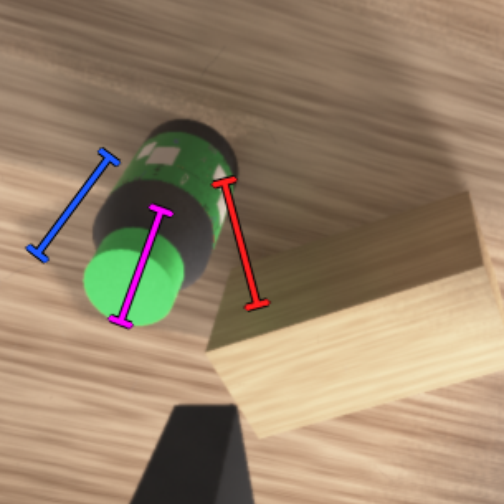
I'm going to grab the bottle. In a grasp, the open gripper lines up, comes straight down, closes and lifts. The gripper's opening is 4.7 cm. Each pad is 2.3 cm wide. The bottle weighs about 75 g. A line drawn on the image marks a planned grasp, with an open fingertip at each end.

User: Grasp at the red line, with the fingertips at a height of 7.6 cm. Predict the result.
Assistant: The fingers miss it, and close on air.
